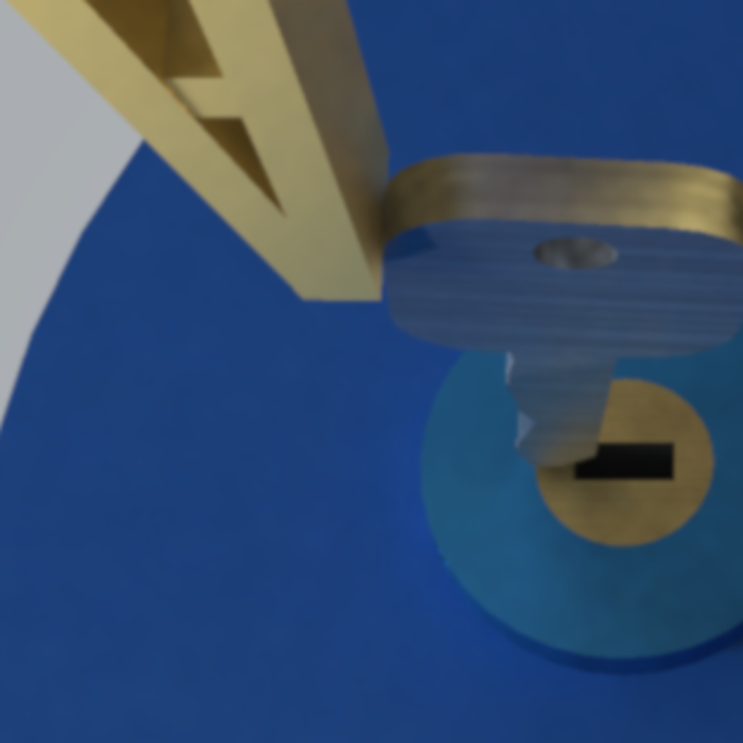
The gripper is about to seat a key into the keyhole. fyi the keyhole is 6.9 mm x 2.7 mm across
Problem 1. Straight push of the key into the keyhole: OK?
Not yet. Tilt the key's back end 5° left and 6° away from the camera, pivoting on its tip. Shift the key 5.2 mm right and 1.0 mm towards the camera. Then guide it straight in.
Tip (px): [546, 450]
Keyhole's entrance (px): [624, 461]
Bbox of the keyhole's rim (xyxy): [574, 443, 674, 480]
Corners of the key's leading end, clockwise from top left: [532, 434], [560, 435], [560, 466], [532, 465]
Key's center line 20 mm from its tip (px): [558, 354]
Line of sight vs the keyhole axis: 21°
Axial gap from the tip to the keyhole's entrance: 1.5 mm
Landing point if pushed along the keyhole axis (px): [548, 458]
